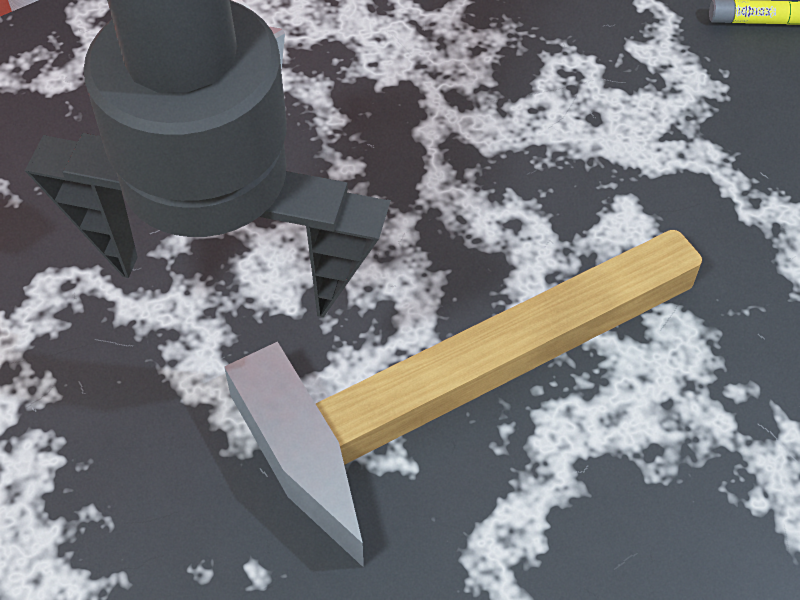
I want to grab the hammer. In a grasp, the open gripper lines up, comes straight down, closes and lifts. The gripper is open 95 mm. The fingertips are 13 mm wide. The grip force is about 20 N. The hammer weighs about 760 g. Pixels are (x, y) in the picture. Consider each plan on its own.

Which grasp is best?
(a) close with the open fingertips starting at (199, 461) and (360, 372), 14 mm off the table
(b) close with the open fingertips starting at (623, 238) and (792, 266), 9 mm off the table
(a)

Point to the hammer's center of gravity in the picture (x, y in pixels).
(321, 428)
